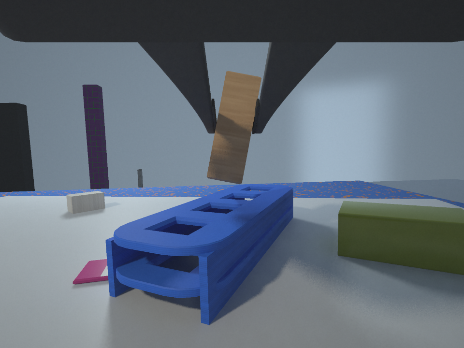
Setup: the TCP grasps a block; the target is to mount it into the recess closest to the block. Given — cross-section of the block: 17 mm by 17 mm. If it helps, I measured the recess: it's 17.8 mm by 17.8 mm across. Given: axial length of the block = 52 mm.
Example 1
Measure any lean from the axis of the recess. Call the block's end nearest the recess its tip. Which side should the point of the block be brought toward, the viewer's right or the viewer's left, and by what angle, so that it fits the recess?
The viewer's right, 12°

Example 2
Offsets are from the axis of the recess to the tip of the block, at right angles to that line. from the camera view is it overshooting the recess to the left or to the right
to the right

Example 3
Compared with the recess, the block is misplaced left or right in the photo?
Right

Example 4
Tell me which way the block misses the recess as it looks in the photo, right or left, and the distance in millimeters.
Right, 4 millimeters

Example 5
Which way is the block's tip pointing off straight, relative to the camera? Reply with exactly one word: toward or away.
toward

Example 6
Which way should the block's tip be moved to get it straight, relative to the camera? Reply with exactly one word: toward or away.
away

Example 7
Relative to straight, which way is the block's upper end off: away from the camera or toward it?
Its upper end is off away from the camera.
